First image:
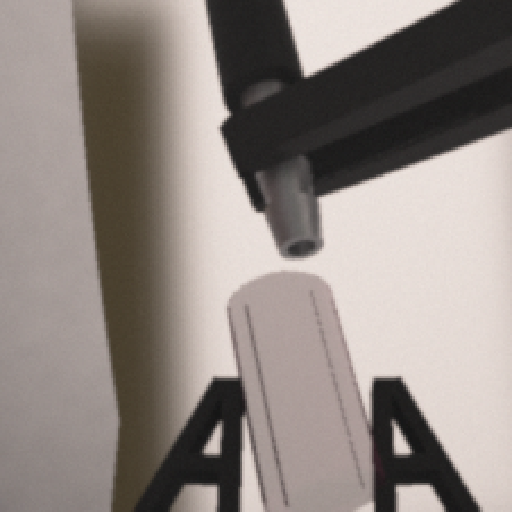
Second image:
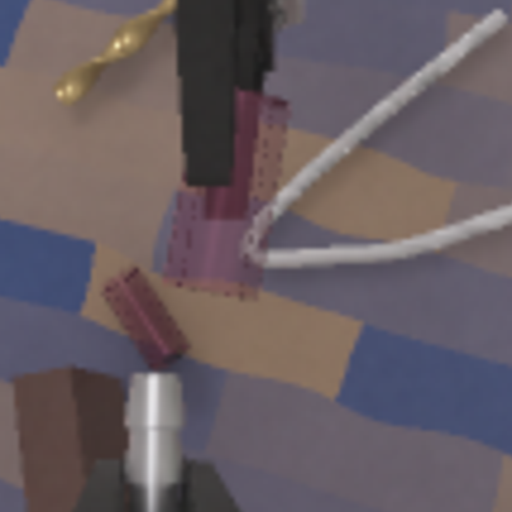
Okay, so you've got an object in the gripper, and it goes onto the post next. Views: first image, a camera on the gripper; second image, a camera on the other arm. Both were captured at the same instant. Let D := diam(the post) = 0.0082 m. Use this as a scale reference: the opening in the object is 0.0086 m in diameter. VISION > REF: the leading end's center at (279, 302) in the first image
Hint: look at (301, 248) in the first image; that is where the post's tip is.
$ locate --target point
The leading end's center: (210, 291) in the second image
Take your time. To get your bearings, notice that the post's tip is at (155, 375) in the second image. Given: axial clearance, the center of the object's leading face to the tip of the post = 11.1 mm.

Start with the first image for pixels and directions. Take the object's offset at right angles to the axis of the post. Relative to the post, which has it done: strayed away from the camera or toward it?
toward
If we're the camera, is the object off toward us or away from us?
toward us
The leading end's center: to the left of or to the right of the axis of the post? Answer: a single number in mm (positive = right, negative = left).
-4
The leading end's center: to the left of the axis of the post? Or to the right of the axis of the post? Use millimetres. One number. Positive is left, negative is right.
4
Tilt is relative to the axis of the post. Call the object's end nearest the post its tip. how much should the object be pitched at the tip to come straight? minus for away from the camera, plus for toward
+10°
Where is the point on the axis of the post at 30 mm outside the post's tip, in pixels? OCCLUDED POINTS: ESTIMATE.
(350, 448)
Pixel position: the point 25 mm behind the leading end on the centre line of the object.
(319, 475)
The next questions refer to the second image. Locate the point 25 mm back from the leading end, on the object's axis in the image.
(241, 115)
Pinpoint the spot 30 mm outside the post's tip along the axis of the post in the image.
(158, 152)
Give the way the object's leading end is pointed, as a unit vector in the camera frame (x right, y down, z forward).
[-0.18, 0.97, -0.13]
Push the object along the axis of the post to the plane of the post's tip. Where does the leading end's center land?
(209, 373)
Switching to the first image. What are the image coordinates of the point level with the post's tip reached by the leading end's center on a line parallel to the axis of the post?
(263, 229)
